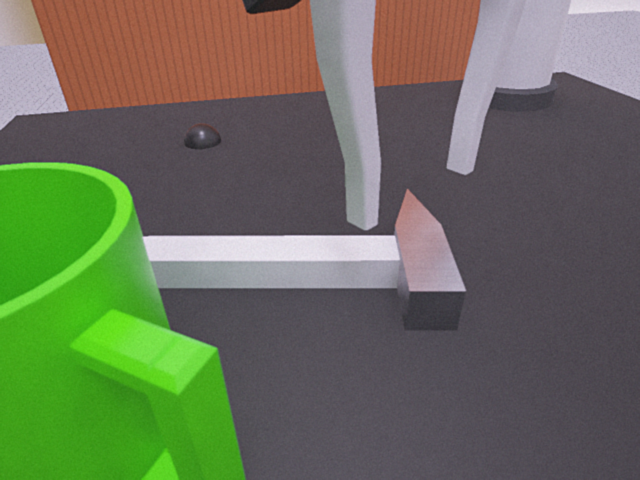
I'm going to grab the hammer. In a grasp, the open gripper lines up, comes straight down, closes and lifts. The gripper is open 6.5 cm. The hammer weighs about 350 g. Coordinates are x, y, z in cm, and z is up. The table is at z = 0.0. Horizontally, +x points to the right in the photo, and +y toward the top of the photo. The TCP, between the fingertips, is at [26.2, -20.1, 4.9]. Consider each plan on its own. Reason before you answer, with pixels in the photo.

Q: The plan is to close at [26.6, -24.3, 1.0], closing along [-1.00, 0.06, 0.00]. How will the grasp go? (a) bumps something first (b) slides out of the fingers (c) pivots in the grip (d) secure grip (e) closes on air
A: Open fingertips: [357, 313] and [507, 317]
Their height above the table: 1.0 cm
Way in: clear.
The fingers overlap it by 1.4 cm from their tips.
Width at the pads: 2.3 cm
Once gripped, the pads press on it head-on.
Weight: about 350 g
Center of mass: [399, 260], 3.8 cm horizontally from the middle of where it's gripped
The pads can hold that.
Answer: d

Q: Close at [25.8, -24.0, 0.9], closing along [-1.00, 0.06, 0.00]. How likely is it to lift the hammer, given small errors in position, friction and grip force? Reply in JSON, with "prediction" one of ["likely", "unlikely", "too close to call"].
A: Open fingertips: [339, 310] and [486, 314]
Their height above the table: 0.9 cm
Way in: clear.
The fingers overlap it by 1.4 cm from their tips.
Width at the pads: 2.3 cm
Once gripped, the pads press on it head-on.
Weight: about 350 g
Center of mass: [399, 260], 3.7 cm horizontally from the middle of where it's gripped
The pads can hold that.
Answer: {"prediction": "likely"}

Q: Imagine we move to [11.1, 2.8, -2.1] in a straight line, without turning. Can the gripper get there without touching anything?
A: Path of the gripper's tip: [415, 192] to [213, 146]
Height above the table: 4.9 cm to -2.1 cm
After 19.9 cm, a finger hits the table at [274, 141].
Answer: No.

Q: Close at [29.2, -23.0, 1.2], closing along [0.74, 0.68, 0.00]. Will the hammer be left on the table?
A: Open fingertips: [442, 327] and [518, 262]
Their height above the table: 1.2 cm
Way in: clear.
The fingers overlap it by 1.2 cm from their tips.
They only catch its edge, so the first finger pushes it aside.
Answer: Yes

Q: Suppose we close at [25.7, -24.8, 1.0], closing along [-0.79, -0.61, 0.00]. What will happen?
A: Open fingertips: [357, 361] and [461, 292]
Their height above the table: 1.0 cm
Way in: clear.
The fingers overlap it by 1.4 cm from their tips.
They only catch its edge, so the first finger pushes it aside.
Answer: A finger catches its edge, and pushes it aside.

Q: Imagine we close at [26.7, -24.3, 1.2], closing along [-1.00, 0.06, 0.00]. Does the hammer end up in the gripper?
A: Open fingertips: [360, 309] and [512, 313]
Their height above the table: 1.2 cm
Way in: clear.
The fingers overlap it by 1.1 cm from their tips.
Width at the pads: 2.3 cm
Once gripped, the pads press on it head-on.
Weight: about 350 g
Center of mass: [399, 260], 3.8 cm horizontally from the middle of where it's gripped
The pads can hold that.
Answer: Yes
